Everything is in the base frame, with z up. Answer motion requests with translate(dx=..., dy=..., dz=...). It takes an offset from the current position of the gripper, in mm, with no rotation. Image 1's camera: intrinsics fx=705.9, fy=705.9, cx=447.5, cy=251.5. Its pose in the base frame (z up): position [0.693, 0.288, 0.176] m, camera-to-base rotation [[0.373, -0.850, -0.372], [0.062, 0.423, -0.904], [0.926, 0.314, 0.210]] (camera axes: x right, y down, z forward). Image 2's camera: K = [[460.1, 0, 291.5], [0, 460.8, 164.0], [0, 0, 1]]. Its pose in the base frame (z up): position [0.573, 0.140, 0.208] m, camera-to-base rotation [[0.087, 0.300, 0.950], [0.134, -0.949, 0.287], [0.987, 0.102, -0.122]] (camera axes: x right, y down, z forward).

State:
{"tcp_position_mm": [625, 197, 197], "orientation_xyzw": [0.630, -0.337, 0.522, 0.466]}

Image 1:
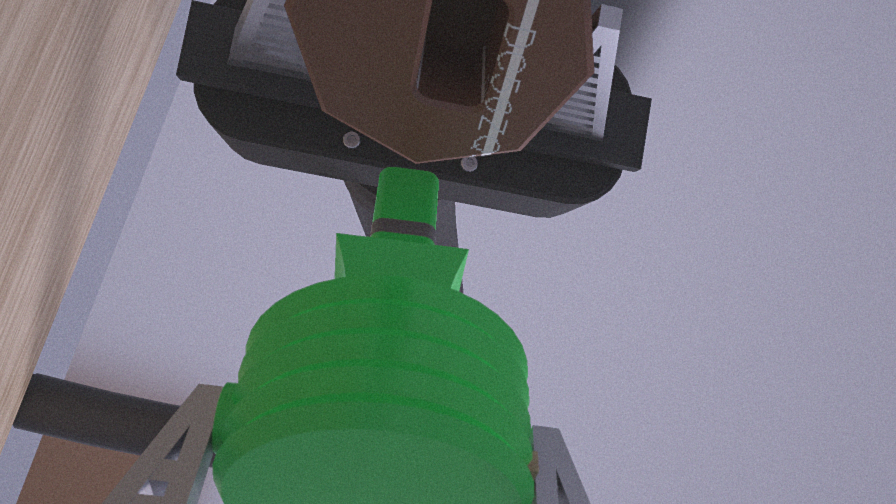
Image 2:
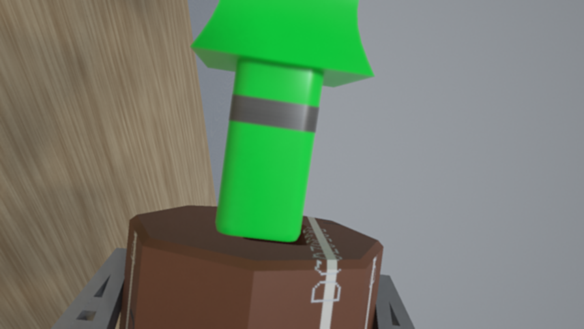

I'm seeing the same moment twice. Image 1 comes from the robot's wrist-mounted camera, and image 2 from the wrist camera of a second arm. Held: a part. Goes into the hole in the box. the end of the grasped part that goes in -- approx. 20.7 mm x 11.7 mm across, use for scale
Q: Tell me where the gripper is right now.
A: [625, 197, 197]
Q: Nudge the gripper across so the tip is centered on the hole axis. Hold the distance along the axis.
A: translate(dx=30, dy=11, dz=-1)
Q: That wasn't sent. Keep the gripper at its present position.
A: translate(dx=0, dy=0, dz=0)
